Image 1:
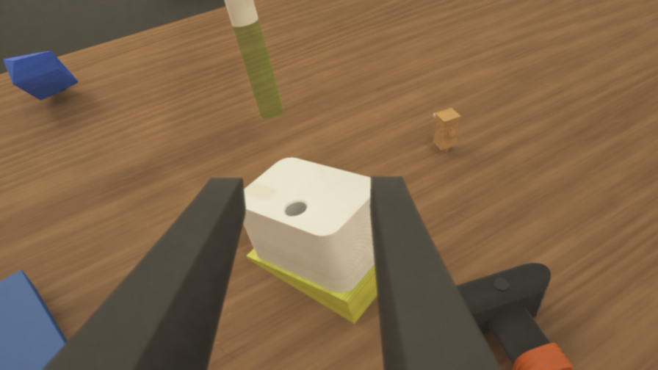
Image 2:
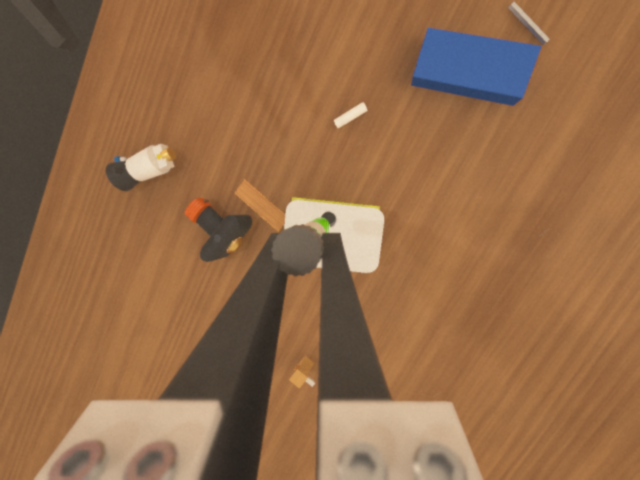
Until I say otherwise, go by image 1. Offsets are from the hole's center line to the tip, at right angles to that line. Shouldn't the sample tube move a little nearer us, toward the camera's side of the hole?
No
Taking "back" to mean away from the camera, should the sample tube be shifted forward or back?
back
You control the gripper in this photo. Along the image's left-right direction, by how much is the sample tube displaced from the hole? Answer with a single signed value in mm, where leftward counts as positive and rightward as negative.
-4 mm
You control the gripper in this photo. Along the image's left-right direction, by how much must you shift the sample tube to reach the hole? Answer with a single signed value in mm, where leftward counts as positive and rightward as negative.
+4 mm
